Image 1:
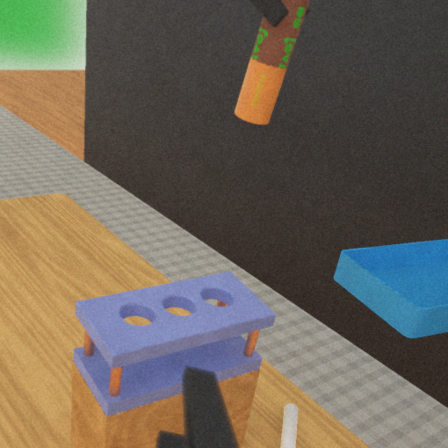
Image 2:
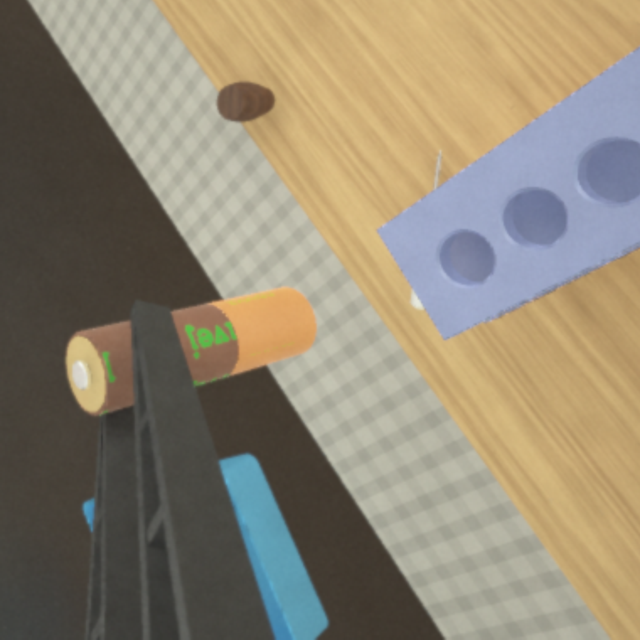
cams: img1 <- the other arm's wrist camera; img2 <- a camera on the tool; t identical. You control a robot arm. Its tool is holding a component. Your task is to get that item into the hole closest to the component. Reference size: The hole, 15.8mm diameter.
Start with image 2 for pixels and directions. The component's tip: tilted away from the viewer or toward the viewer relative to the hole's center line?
Toward
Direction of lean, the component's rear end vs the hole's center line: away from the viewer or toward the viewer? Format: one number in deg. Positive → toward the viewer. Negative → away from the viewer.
-5.3
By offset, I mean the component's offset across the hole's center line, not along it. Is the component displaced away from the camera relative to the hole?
No
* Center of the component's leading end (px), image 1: [251, 118]
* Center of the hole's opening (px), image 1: [218, 296]
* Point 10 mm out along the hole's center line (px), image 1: [221, 278]
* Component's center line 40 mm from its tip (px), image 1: [286, 8]
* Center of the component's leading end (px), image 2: [291, 320]
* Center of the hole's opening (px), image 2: [464, 258]
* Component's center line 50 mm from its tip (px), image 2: [85, 374]
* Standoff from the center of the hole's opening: 85 mm
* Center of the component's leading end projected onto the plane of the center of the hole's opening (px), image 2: [474, 265]
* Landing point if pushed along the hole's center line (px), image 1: [212, 293]
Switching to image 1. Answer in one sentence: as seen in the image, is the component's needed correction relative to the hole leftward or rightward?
Its needed correction is rightward.
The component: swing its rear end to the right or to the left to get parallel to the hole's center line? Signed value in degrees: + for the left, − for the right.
5.4
